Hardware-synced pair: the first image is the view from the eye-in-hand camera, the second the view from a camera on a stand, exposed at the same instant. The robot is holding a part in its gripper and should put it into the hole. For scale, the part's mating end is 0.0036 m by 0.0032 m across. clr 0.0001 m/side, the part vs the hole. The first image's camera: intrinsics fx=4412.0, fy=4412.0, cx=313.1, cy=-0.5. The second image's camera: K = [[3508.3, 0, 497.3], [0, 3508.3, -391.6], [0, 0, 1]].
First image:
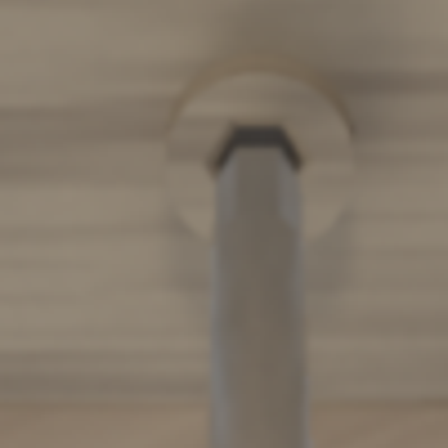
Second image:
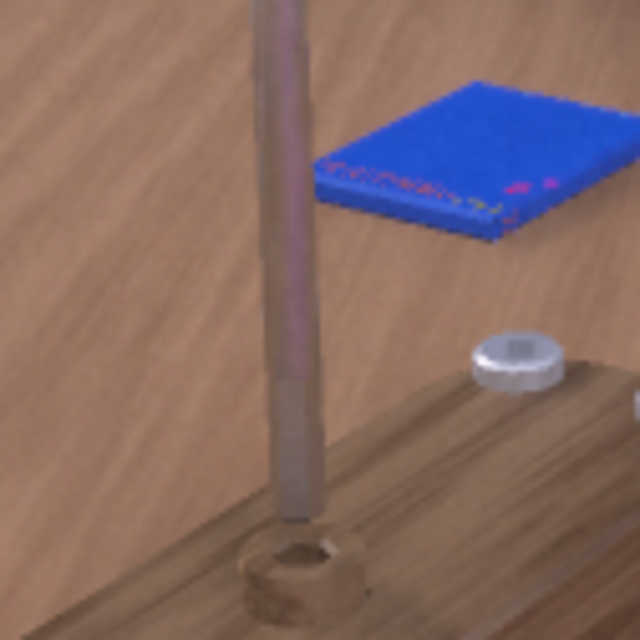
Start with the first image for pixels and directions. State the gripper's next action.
It's lined up and straight, so push it straight in.
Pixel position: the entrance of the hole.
[259, 165]
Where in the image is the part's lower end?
[257, 182]
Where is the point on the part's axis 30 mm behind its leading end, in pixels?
[258, 423]
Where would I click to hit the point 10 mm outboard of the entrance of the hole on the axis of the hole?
[260, 235]
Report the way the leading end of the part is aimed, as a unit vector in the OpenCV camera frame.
[-0.01, -0.25, 0.97]
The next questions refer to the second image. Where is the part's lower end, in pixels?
[299, 513]
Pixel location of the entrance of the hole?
[302, 550]
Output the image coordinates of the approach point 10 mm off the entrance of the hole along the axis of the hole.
[296, 407]
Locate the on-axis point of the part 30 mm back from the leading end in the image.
[281, 73]
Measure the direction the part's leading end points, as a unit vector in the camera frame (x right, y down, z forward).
[0.03, 0.98, 0.20]
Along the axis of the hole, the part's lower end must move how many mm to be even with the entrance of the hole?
3 mm
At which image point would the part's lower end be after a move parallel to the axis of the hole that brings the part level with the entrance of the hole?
[301, 551]
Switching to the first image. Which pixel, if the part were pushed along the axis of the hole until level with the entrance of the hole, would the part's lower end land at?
[257, 164]
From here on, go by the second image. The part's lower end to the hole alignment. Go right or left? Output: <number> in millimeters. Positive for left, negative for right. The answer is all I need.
0
